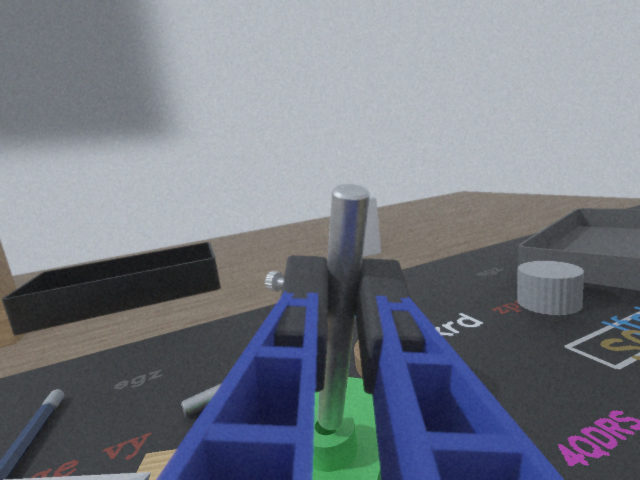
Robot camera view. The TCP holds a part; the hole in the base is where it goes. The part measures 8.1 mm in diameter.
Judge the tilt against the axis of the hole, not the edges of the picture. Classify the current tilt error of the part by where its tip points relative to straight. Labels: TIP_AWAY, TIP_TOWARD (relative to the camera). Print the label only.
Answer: TIP_AWAY
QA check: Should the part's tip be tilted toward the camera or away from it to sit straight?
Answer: The tip should be tilted 17.4° toward the camera.
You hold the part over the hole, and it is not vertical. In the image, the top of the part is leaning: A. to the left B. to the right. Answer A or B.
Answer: B
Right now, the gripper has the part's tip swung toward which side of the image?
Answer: Left
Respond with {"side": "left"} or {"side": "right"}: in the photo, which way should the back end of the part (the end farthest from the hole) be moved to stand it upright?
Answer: {"side": "left"}
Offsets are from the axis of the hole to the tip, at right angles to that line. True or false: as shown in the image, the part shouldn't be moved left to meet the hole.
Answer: False
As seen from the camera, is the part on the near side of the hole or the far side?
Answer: near
